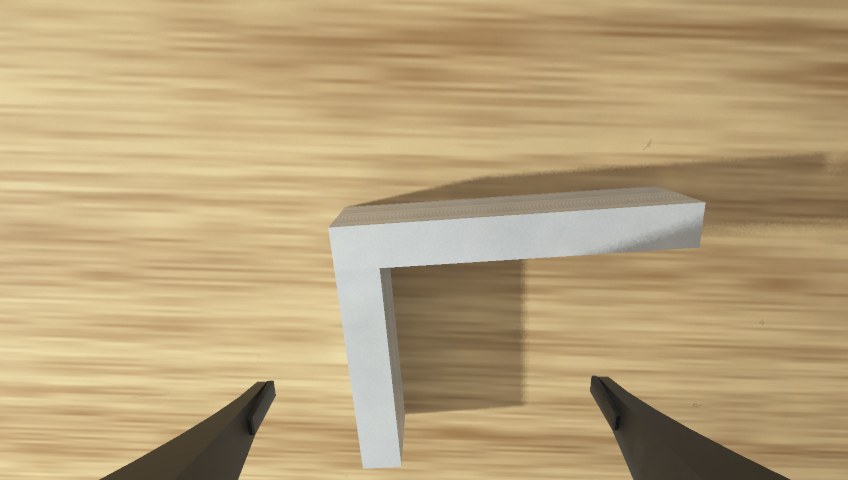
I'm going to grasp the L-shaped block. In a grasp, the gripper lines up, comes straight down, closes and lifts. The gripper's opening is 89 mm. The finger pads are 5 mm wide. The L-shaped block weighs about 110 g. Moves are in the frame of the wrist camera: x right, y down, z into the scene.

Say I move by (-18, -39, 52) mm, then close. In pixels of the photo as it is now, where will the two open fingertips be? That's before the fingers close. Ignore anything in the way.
(276, 247) and (494, 243)

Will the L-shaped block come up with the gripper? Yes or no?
No
